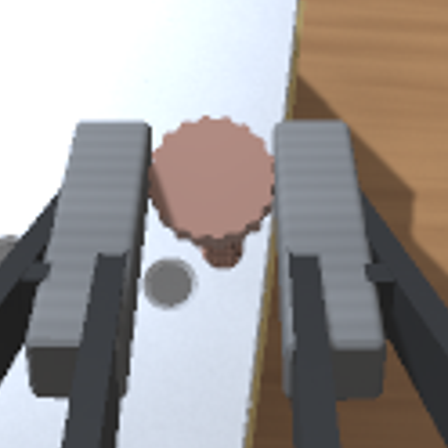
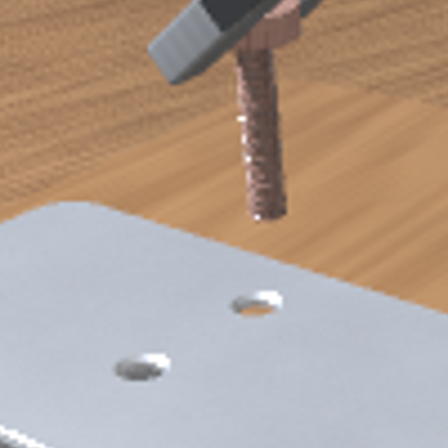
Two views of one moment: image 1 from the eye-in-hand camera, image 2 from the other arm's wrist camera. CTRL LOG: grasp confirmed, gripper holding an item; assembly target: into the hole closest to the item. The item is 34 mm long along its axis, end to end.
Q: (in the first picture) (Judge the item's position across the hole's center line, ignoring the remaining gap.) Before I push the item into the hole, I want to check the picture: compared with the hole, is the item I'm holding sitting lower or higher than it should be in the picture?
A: higher
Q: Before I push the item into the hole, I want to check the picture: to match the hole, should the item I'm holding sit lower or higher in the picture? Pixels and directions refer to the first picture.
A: lower
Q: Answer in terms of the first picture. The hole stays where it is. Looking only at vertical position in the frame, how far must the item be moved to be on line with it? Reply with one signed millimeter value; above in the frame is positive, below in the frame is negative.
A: -2.3 mm
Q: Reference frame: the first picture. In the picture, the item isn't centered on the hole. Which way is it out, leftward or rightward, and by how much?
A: Rightward, 7.8 mm
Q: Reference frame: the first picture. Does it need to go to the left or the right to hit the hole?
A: left
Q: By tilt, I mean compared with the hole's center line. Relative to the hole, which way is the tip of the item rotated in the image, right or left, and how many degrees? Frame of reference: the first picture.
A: Right, 2 degrees
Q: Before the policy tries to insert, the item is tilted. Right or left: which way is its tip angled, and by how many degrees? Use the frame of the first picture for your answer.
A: Right, 2 degrees
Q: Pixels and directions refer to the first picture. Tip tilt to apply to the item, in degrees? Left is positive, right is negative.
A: +2°
